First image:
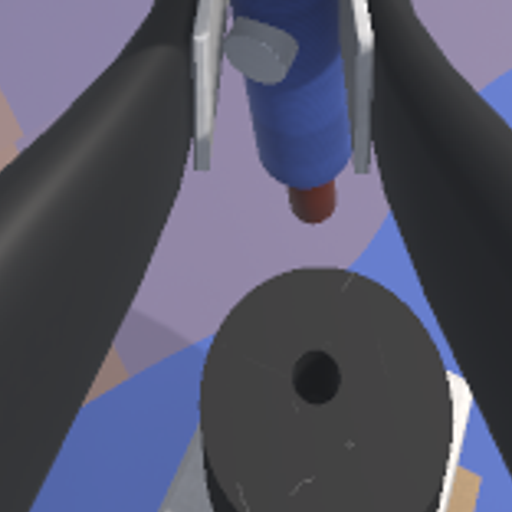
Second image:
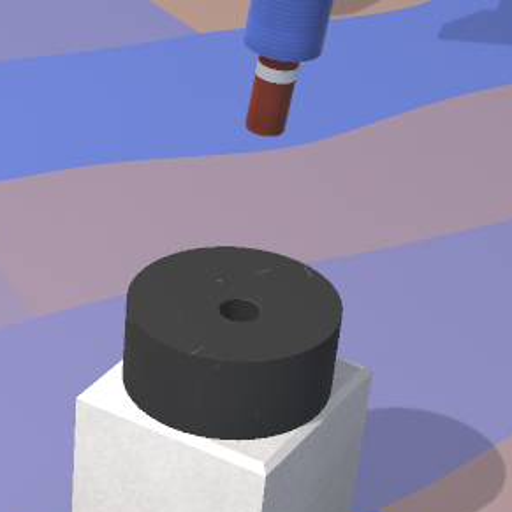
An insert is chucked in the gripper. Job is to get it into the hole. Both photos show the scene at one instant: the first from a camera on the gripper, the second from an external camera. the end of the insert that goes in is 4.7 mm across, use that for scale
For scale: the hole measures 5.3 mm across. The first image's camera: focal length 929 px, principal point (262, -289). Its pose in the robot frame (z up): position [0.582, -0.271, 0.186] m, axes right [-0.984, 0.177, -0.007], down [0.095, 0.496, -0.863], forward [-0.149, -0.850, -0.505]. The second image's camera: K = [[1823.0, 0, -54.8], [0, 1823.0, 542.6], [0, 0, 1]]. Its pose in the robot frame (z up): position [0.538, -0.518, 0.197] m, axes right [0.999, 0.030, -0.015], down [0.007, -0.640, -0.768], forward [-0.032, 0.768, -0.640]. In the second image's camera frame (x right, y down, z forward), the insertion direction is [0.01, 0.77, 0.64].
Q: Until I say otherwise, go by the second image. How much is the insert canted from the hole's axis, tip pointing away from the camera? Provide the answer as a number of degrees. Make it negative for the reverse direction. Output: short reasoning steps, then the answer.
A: Tip at (264, 128)
10 mm back along its center line: (282, 46)
If it were straight, that would be at (273, 46)
The difference has a component of 1.5 px further from the camera
At about 3.81 px/mm, that's 1.5 / 3.81 = 0.4 mm
Its upper end leans asin(0.4 / 10) = 2° that way, so its tip points nearer to the camera
Final answer: -2

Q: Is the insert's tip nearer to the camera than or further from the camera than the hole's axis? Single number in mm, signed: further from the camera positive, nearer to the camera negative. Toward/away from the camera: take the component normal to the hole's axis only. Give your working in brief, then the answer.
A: The second image: tip at (264, 128), hole at (240, 309)
The first image: tip at (313, 201), hole at (316, 376)
Let g be the gap along the axis, d the offset away from the second image's camera, and s the offset to the right in the second image
s ≈ 0.6 mm
In the second image it looks 21.0 mm out along the axis: 0.85 g + 0.53 d = 21.0
In the first image it looks 14.0 mm out along the axis: 0.41 g - 0.91 d - 0.11 s = 14.0
Solving: g = 26.8 mm, d = -3.4 mm
Final answer: -3.4

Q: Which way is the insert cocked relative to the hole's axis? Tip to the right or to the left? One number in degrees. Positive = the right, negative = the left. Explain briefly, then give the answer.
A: Tip at (264, 128)
10 mm back along its center line: (282, 46)
If it were straight, that would be at (273, 46)
The difference has a component of 8.9 px to the right
At about 9.01 px/mm, that's 8.9 / 9.01 = 1.0 mm
Its upper end leans asin(1.0 / 10) = 6° that way, so its tip points to the left
Final answer: -6

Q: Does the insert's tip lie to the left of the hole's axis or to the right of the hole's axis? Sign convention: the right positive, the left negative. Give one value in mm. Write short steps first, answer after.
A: Tip at (264, 128), hole at (240, 309)
Gap along the axis ≈ 26.9 mm
Pushed straight in, it lands at (243, 324)
Its miss has a component of 5.0 px to the right
Scale that way ≈ 8.03 px/mm
Offset = 5.0 / 8.03 = 0.6 mm
Final answer: +0.6
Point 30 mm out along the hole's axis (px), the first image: (323, 215)
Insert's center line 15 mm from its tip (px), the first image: (300, 109)
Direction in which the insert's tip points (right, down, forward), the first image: [0.10, 0.84, 0.54]
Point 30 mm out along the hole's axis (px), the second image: (263, 90)
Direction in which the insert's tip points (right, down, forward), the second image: [-0.09, 0.78, 0.62]
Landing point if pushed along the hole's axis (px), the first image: (308, 343)

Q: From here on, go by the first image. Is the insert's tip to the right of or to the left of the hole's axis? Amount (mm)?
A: 1.0 mm left

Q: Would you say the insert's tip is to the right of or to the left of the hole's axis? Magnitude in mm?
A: 1.0 mm left

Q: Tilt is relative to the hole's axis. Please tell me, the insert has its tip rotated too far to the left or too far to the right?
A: Too far to the right.

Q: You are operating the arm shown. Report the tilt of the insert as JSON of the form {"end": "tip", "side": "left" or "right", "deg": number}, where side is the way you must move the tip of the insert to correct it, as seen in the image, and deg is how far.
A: {"end": "tip", "side": "left", "deg": 5}
